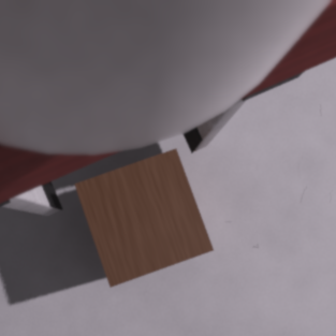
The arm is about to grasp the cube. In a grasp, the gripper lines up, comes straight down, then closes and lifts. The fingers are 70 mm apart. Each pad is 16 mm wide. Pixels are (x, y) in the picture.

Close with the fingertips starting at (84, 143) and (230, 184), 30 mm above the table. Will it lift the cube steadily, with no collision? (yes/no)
no
